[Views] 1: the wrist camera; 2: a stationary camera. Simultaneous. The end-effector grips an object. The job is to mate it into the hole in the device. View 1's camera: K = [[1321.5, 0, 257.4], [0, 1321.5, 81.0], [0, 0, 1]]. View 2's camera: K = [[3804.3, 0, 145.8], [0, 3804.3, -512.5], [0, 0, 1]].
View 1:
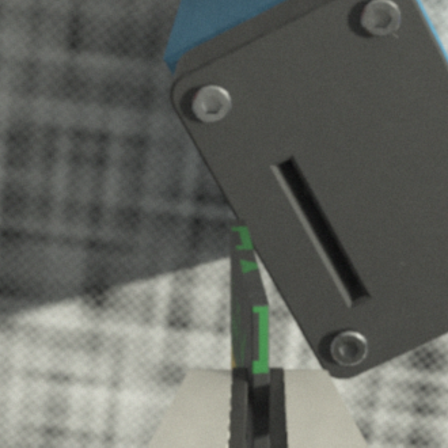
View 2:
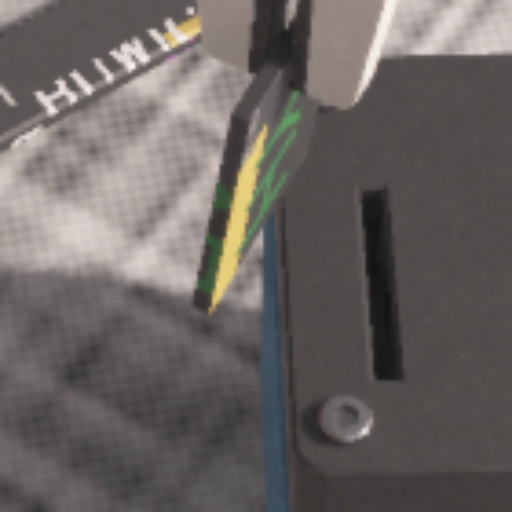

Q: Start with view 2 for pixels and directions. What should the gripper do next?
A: Tilt the object's tail end 7° left, pivoting on its leading end. Roll it 28° counterclockwise, as seen from its tail end. Move the object 13.7 mm right and 1.1 mm away from the camera. Then slide it straight in.
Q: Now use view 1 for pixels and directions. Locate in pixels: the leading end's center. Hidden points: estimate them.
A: (237, 300)
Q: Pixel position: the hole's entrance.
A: (321, 232)
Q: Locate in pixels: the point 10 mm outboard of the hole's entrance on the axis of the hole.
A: (324, 260)
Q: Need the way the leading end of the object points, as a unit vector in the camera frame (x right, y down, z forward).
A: [-0.10, -0.21, 0.97]
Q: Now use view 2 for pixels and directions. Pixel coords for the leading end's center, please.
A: (250, 229)
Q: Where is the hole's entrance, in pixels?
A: (378, 280)
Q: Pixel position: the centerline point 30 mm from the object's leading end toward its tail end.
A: (290, 47)
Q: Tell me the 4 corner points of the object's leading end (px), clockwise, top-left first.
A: (289, 146), (307, 154), (209, 315), (191, 307)
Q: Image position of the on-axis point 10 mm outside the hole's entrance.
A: (381, 223)
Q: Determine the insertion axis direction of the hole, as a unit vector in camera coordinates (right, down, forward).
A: [0.01, 0.74, 0.68]
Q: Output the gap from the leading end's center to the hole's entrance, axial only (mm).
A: 9.4 mm
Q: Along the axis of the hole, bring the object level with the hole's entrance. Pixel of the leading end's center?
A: (249, 282)
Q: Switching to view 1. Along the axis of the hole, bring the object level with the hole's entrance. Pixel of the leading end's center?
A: (238, 273)
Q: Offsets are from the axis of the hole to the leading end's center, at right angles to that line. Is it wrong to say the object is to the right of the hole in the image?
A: Yes
